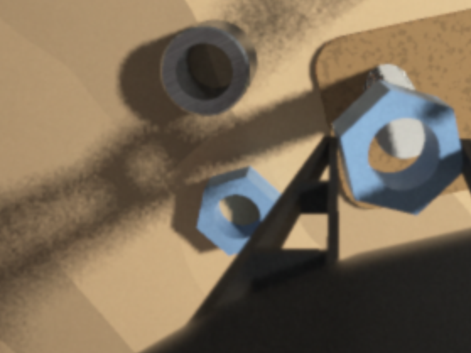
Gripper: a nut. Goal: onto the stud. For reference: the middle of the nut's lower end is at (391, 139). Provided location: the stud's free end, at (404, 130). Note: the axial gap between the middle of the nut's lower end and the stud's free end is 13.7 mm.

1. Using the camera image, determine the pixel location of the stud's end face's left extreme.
(376, 130)

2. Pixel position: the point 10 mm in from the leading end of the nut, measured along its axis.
(400, 150)

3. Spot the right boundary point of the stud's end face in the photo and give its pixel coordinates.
(432, 130)

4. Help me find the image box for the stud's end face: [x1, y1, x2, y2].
[376, 102, 432, 157]

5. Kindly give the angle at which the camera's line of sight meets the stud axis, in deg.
15°

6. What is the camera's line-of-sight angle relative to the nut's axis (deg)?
19°

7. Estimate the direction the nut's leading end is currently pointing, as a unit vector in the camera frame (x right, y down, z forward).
[-0.11, -0.30, 0.95]

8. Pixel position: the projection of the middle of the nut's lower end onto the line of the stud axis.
(409, 144)

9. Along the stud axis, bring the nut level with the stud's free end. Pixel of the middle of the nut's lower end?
(387, 125)

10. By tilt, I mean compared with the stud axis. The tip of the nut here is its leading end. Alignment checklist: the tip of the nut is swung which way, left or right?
left

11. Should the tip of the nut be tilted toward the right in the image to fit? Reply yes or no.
yes

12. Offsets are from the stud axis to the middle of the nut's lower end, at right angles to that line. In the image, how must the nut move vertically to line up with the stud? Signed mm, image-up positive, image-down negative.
-1.1 mm
